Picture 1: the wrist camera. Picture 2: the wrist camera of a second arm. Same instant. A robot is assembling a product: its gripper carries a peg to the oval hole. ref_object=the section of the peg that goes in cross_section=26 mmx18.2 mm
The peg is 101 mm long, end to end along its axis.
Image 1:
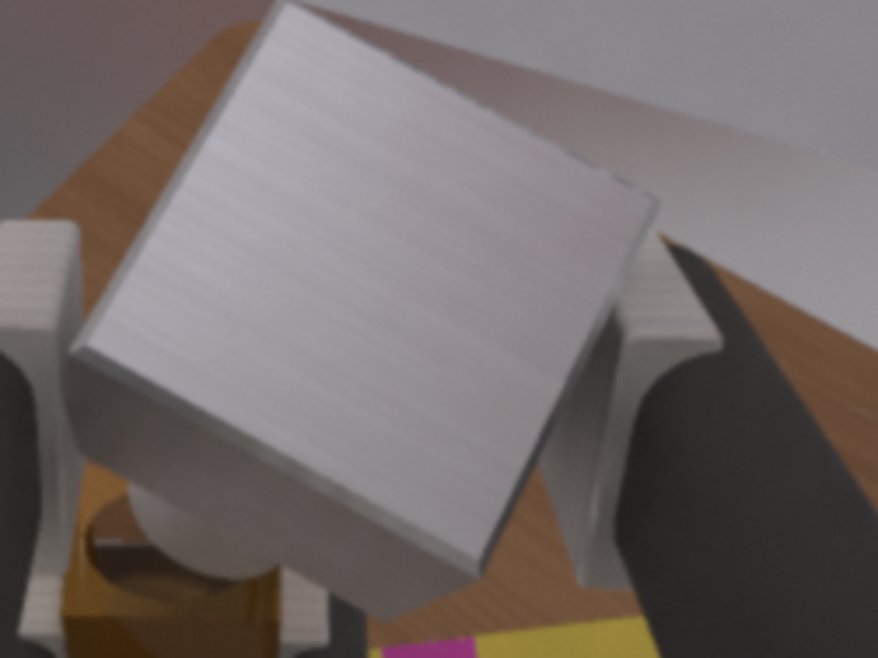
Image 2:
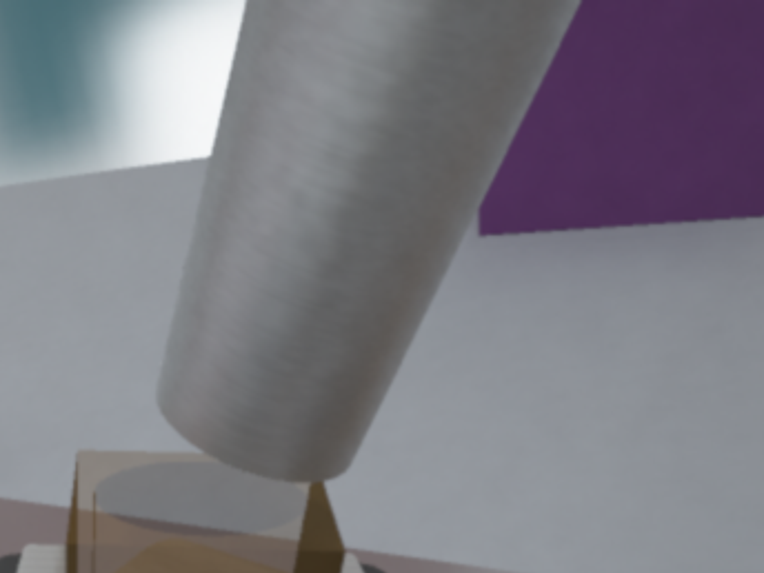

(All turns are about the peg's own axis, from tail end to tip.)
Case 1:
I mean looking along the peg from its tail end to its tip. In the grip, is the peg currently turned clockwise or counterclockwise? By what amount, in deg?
clockwise, 27 degrees
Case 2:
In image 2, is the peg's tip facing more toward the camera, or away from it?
away
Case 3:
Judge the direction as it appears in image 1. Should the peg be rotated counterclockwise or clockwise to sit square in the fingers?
counterclockwise
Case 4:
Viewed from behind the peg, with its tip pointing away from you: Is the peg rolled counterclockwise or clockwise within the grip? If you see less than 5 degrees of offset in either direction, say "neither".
clockwise
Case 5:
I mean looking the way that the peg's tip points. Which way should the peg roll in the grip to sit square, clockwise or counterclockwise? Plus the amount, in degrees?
counterclockwise, 27 degrees
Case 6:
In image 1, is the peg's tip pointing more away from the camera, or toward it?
away
